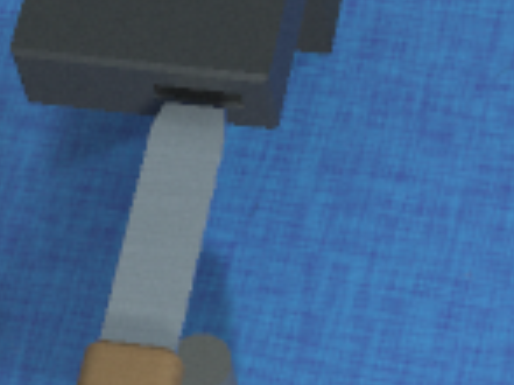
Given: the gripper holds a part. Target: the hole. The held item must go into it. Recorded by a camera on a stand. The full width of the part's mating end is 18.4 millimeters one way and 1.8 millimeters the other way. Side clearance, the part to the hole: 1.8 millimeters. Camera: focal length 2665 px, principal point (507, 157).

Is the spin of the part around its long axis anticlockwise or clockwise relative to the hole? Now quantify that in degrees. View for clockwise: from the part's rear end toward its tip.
0°
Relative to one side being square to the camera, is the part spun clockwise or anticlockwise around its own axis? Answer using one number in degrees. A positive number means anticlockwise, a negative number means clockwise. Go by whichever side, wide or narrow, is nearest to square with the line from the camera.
14
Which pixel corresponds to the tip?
(194, 106)
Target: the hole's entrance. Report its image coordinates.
(197, 96)
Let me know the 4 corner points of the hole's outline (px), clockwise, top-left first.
(152, 85), (239, 94), (241, 106), (155, 97)
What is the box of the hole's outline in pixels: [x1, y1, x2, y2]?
[152, 85, 241, 106]
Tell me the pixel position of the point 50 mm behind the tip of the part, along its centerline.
(153, 283)
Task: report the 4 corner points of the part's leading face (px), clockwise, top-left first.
(164, 102), (224, 108), (224, 110), (165, 104)
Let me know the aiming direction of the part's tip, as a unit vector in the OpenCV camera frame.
[0.14, -0.85, 0.51]
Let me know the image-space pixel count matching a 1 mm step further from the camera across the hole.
2.0
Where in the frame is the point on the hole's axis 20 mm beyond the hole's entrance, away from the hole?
(181, 164)
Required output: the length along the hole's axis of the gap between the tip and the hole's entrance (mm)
3 mm
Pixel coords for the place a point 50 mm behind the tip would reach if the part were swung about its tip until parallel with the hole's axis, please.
(153, 283)
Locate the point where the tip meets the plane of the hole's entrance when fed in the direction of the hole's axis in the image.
(197, 96)
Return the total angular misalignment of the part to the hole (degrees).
0°
